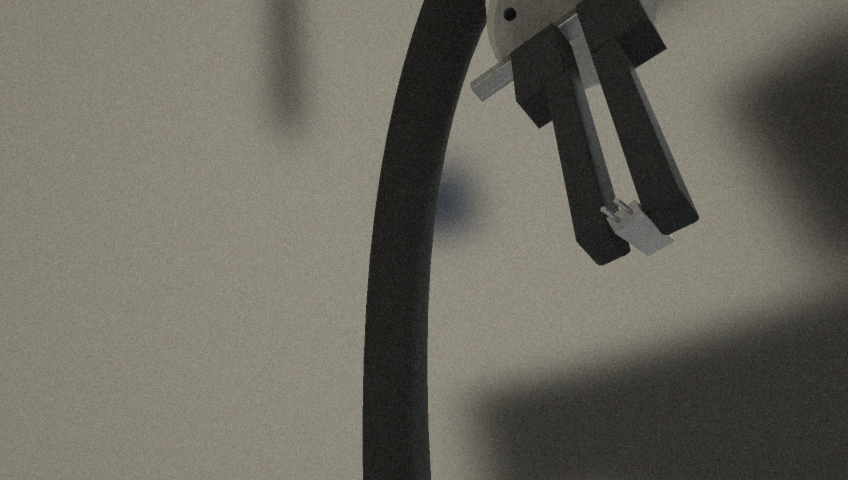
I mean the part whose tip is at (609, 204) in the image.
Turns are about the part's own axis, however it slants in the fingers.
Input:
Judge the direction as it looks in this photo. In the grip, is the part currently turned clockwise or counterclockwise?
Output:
counterclockwise
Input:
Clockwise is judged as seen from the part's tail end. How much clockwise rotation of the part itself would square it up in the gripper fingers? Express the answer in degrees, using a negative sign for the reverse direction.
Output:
-7
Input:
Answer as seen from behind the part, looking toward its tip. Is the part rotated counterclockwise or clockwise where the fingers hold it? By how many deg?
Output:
clockwise, 7 deg
